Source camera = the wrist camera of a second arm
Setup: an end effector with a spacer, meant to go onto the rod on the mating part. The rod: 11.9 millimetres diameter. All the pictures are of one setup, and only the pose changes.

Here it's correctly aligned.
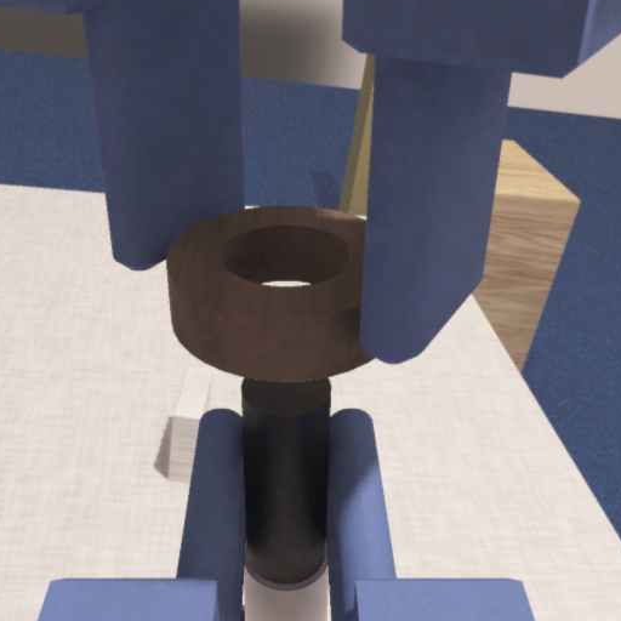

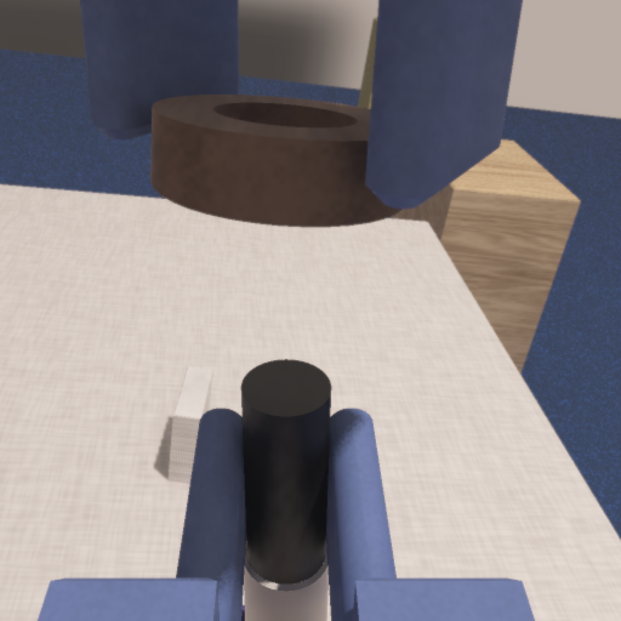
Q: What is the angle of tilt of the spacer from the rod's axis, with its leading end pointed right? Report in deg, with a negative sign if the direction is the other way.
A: -5
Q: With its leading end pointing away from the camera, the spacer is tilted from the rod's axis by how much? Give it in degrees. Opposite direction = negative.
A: -8

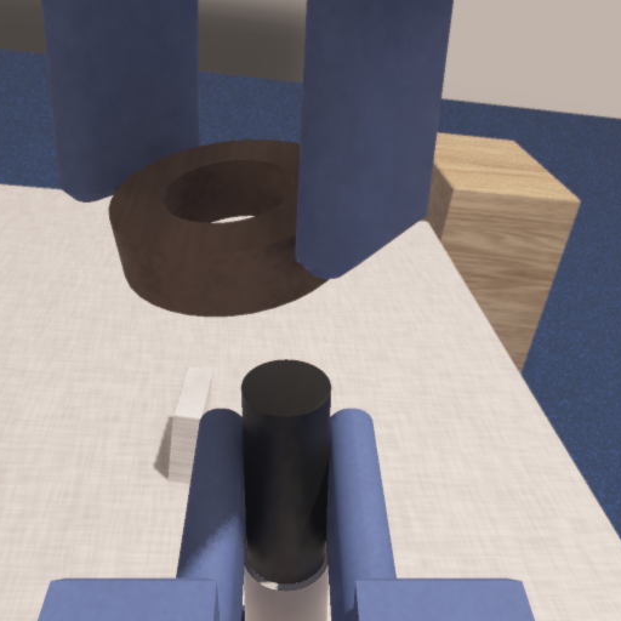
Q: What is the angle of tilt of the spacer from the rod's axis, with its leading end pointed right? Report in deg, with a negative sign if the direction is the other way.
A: 6
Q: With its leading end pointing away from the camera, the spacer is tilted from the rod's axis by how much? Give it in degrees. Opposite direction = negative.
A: 5

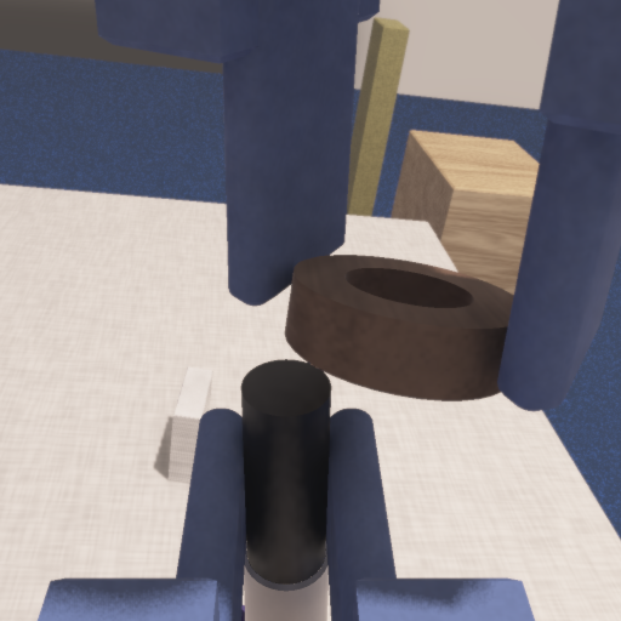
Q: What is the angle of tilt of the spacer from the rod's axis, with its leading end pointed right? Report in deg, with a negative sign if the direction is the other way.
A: -7
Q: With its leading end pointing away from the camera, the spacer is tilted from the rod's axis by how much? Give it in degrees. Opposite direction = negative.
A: -15

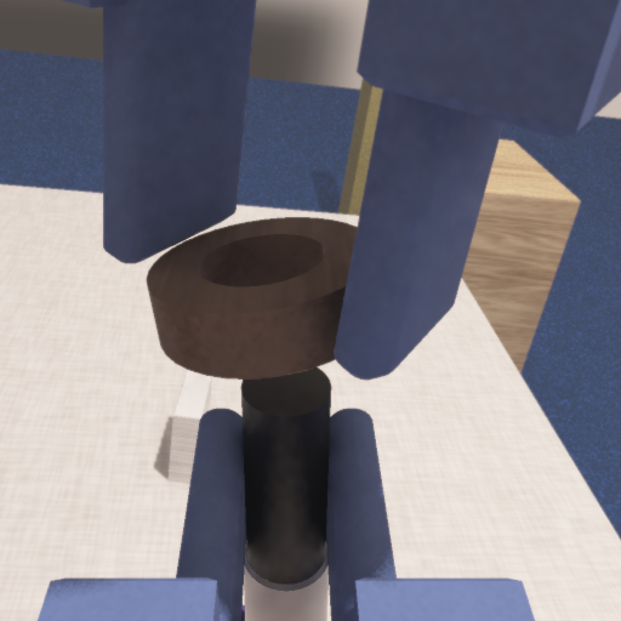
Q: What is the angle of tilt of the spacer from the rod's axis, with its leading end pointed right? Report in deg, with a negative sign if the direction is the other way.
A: 7
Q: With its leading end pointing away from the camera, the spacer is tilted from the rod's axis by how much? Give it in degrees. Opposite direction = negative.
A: -5
